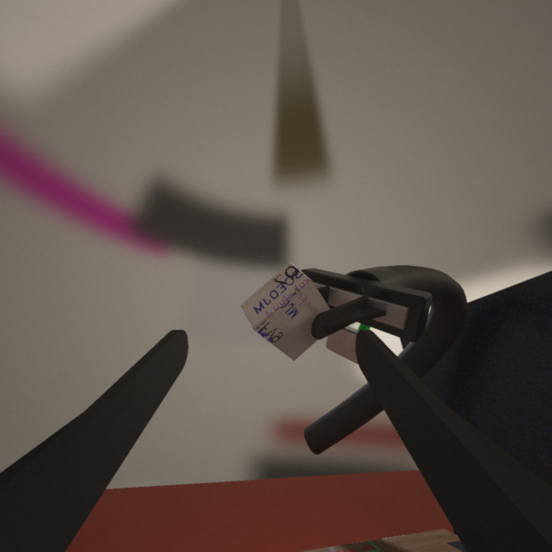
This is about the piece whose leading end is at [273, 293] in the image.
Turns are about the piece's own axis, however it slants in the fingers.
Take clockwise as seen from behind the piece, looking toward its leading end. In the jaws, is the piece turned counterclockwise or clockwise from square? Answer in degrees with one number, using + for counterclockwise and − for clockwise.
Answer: 22
